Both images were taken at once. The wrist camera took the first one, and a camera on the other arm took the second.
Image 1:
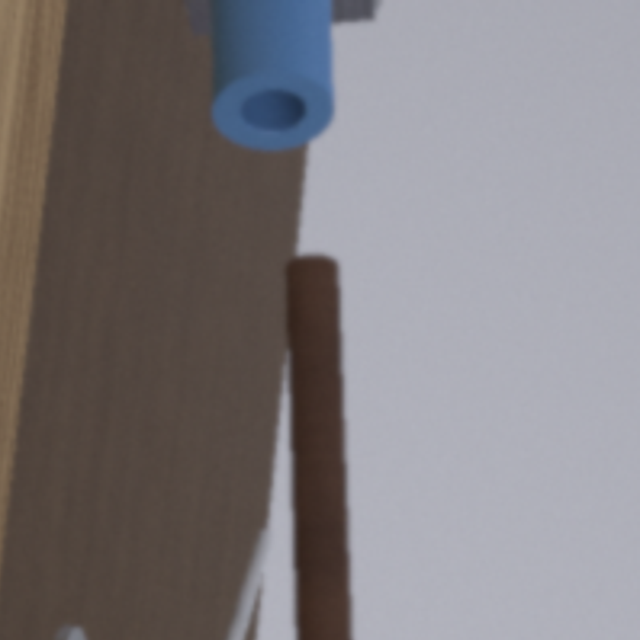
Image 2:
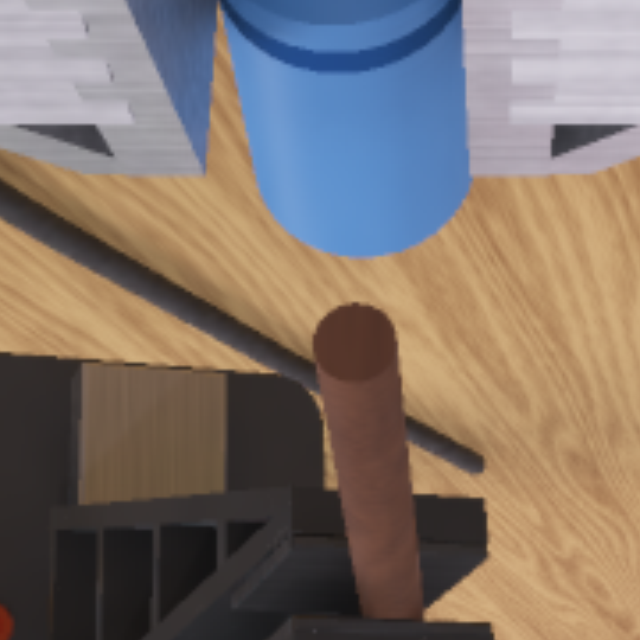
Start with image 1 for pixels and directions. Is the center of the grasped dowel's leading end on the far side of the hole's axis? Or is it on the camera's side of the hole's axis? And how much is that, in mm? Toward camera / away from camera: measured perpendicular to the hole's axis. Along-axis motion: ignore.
1.5 mm to the camera's side
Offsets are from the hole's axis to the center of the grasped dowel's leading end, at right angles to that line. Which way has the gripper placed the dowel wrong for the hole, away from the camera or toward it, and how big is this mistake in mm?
Toward the camera, 1.5 mm.
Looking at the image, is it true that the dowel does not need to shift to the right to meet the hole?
Yes
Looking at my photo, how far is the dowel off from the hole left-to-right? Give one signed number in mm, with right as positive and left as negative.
+3.0 mm
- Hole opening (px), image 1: (273, 112)
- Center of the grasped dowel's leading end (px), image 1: (312, 268)
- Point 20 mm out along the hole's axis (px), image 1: (278, 316)
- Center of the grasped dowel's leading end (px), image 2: (354, 342)
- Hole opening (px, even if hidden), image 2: (365, 155)
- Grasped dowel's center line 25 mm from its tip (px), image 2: (376, 490)
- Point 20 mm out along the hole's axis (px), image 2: (382, 314)
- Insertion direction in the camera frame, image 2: [0.00, -0.52, -0.86]
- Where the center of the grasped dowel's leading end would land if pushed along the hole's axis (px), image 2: (336, 212)
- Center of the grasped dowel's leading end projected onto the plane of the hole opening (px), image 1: (306, 100)
